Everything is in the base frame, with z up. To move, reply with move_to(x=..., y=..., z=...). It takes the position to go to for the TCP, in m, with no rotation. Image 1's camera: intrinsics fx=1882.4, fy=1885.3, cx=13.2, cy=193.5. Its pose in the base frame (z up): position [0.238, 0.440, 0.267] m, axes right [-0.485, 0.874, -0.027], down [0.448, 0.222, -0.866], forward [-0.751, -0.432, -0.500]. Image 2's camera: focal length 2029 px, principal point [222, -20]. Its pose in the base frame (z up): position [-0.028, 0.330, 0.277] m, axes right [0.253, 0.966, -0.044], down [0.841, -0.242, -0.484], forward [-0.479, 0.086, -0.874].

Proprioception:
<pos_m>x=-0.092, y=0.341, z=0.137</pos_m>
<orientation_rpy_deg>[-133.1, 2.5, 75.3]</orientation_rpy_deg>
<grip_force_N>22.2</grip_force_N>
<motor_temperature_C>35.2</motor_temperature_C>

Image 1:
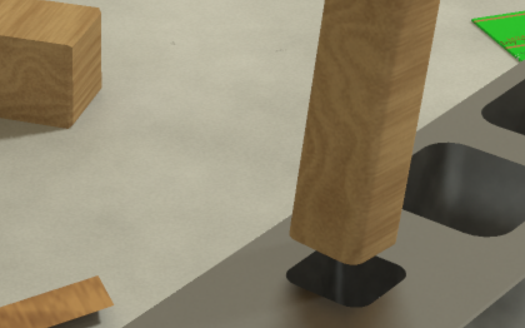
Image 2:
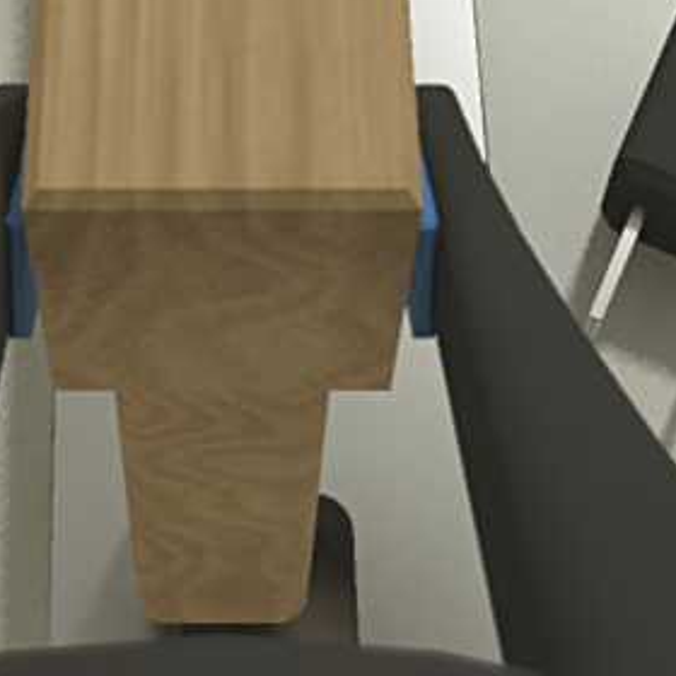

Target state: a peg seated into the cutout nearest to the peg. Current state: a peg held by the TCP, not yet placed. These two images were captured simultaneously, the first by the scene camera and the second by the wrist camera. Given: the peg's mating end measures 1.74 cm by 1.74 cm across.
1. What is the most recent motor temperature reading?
35.2 C
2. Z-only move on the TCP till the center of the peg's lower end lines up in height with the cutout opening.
move_to(x=-0.092, y=0.341, z=0.132)
